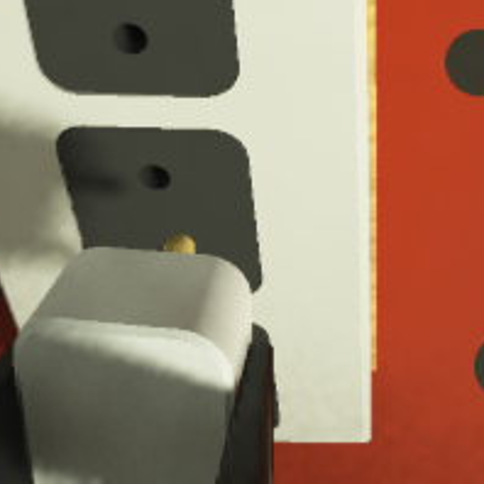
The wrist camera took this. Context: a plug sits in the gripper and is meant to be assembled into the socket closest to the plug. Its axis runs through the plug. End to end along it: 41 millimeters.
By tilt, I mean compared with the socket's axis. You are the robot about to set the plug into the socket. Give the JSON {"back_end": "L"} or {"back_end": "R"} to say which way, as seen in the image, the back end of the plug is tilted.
{"back_end": "L"}
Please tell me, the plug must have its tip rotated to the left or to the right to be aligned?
To the left.
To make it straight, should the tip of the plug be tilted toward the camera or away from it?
The tip should be tilted 21° toward the camera.
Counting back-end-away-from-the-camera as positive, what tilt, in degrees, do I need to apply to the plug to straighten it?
21 degrees
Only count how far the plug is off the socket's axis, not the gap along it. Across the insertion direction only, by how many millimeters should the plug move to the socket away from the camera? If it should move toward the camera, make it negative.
+1.8 mm
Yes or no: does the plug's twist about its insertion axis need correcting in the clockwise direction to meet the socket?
No
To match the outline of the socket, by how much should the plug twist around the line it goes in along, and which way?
Anticlockwise, 2°.
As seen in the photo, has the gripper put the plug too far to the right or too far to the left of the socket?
It has put it too far to the right.
